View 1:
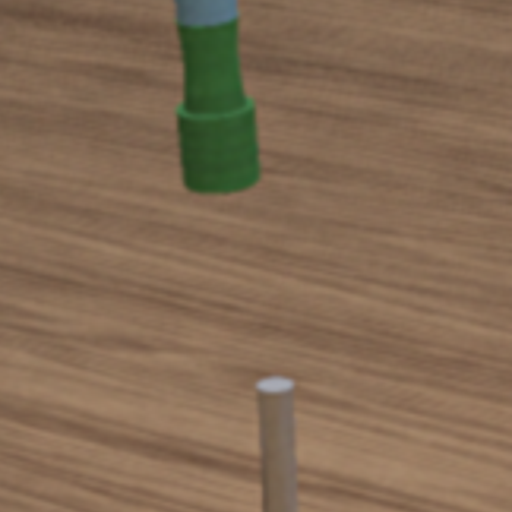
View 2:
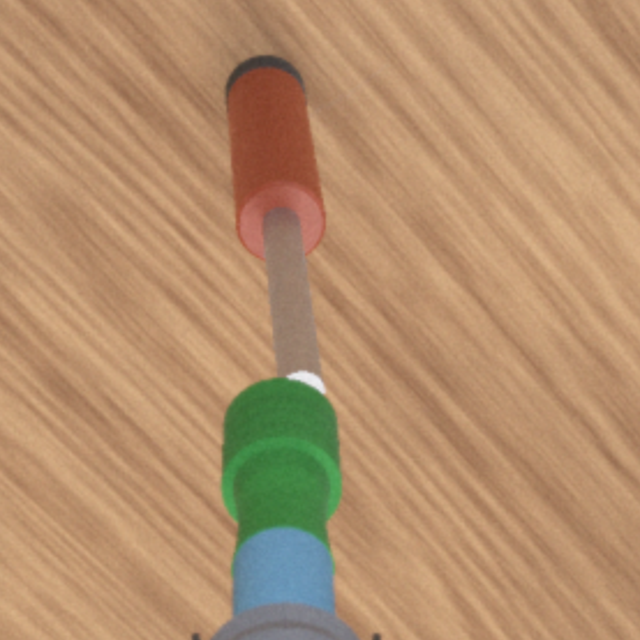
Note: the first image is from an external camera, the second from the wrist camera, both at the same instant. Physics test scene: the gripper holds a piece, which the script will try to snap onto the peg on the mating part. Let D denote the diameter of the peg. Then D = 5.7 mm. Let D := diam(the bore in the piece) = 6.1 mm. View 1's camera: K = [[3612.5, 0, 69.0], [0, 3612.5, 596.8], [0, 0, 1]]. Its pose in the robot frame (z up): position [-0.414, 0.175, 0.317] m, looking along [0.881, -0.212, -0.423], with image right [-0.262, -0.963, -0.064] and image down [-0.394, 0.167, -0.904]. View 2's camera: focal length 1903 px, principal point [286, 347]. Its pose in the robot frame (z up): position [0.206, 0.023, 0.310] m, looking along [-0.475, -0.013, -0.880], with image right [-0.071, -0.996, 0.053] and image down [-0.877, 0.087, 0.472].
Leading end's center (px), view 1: [222, 182]
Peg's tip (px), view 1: [275, 384]
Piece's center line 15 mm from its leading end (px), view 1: [213, 90]
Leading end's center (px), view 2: [280, 426]
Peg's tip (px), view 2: [301, 391]
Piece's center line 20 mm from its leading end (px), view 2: [282, 530]
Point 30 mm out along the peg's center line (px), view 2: [317, 525]
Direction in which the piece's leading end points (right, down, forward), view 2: [-0.01, -0.47, 0.88]
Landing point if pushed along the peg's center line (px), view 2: [268, 301]
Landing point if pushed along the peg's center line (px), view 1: [230, 360]
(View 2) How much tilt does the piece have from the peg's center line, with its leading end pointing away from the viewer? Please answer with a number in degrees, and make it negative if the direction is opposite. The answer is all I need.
0
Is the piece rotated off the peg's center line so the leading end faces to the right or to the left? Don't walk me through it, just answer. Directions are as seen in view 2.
Right
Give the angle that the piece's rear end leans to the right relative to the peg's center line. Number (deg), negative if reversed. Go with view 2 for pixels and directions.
-2
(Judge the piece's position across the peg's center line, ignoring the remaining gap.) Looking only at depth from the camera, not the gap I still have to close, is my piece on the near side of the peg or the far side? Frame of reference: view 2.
It's on the near side.
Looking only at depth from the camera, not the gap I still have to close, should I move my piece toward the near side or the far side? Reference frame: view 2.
Toward the far side.
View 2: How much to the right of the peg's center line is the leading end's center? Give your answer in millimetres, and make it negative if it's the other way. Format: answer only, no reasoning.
-2.8
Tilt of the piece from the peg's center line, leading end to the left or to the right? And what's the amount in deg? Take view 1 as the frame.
2° right
